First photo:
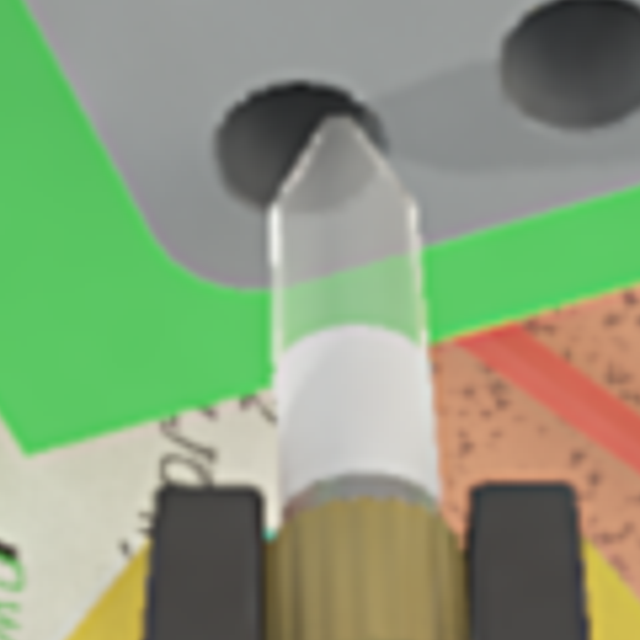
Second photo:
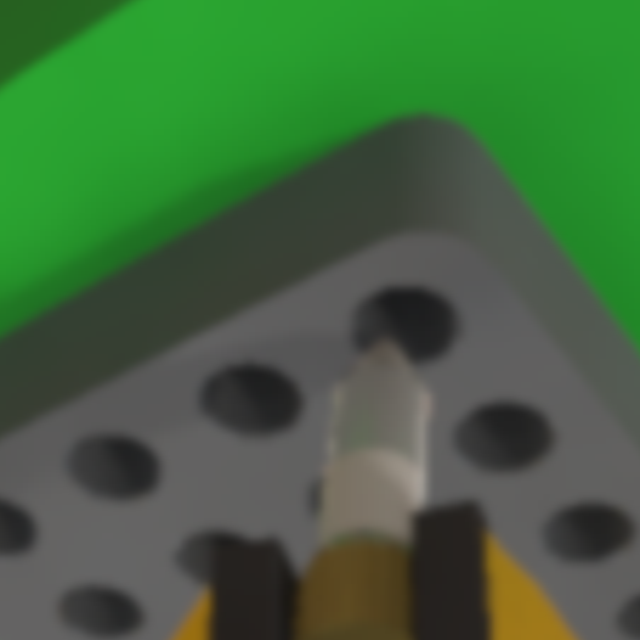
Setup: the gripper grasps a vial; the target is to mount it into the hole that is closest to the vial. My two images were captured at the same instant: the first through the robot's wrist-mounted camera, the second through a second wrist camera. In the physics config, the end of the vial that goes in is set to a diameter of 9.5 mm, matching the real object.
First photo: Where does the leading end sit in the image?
(339,129)

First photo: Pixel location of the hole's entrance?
(299,152)

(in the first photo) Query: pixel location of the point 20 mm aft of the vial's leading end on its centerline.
(351,349)

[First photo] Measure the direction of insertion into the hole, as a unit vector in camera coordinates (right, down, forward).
[-0.05, -0.65, 0.76]

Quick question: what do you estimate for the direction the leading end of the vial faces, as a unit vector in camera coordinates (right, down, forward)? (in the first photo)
[-0.06, -0.73, 0.68]

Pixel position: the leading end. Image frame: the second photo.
(385,348)

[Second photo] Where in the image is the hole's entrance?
(405,328)

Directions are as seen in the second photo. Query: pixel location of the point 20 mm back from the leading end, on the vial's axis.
(375,470)

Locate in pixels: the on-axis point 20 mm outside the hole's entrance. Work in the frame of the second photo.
(404,465)

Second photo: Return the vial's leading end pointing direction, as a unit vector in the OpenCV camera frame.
[0.04, -0.62, 0.79]

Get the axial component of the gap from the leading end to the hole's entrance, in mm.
0.3 mm

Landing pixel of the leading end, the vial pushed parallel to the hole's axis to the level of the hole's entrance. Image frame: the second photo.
(385,347)

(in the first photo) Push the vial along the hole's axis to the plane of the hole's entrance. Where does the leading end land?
(338,126)

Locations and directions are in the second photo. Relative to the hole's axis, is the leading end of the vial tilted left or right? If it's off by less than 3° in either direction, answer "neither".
neither

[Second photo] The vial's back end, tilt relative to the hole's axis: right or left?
Left

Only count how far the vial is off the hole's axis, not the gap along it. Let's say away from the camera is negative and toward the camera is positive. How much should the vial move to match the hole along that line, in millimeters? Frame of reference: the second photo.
+2.7 mm

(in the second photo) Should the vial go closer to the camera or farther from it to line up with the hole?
Closer

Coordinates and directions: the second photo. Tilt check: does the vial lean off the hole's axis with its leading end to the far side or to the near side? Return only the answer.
Far side

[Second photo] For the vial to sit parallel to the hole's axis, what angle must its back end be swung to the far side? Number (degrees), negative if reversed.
6

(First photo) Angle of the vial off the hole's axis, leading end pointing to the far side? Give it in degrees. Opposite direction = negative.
-6

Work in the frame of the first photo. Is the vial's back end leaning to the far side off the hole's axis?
Yes
